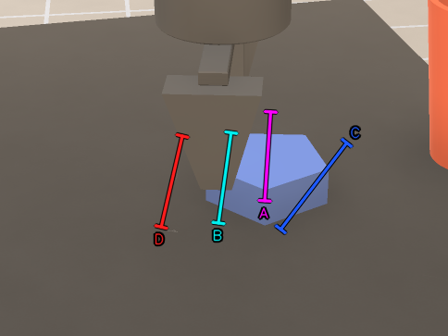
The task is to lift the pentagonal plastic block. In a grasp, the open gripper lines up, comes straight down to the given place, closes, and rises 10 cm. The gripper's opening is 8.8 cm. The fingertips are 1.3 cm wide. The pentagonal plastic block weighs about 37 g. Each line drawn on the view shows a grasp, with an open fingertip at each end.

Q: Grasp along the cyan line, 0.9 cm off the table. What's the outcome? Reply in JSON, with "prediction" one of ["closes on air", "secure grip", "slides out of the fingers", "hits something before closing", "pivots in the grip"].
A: {"prediction": "secure grip"}
